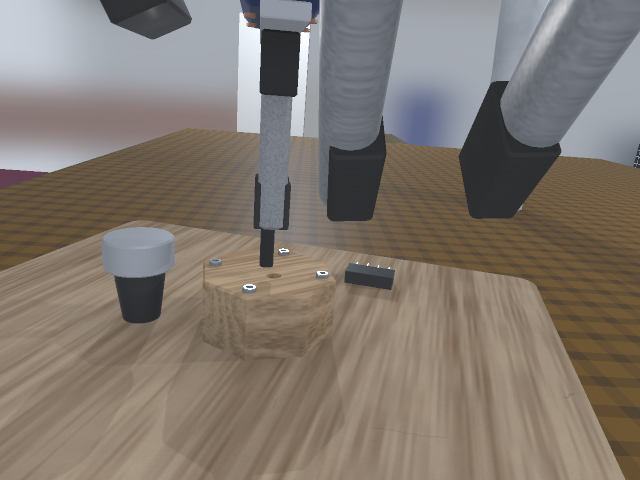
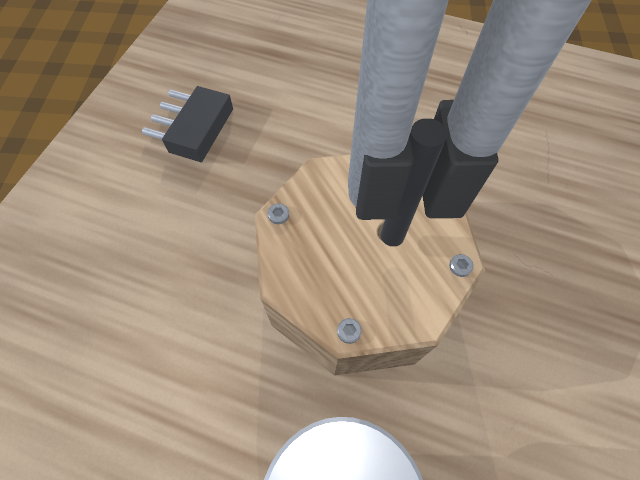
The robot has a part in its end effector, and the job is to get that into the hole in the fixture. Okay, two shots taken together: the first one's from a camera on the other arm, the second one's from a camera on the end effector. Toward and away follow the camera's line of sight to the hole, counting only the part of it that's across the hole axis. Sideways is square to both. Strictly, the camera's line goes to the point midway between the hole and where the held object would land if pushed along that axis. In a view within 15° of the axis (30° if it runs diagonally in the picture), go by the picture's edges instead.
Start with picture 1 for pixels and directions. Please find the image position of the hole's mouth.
[273, 275]
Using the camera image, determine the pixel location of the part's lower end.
[266, 265]
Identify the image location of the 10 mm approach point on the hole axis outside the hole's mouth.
[274, 257]
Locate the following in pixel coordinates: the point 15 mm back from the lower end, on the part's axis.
[267, 237]
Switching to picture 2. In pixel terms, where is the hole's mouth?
[389, 232]
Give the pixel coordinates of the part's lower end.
[392, 235]
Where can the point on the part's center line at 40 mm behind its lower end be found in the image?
[422, 151]
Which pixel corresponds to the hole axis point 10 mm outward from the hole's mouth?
[394, 216]
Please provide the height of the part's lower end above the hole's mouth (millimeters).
5.5 mm
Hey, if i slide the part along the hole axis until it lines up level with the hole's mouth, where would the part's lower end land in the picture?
[389, 243]
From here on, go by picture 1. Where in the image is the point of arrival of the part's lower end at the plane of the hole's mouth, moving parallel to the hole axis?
[265, 275]
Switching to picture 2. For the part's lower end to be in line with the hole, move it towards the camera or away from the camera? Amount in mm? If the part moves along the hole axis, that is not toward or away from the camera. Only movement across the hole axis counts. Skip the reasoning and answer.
away, 3.8 mm
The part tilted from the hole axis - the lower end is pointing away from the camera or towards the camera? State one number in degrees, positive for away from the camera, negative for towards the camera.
0
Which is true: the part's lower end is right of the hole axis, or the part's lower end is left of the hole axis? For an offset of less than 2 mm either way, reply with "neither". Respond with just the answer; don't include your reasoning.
neither
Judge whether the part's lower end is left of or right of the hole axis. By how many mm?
right, 1.2 mm
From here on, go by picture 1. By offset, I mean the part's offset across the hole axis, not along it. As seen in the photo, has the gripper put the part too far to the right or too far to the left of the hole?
It has put it too far to the left.
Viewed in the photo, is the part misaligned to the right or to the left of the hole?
Left
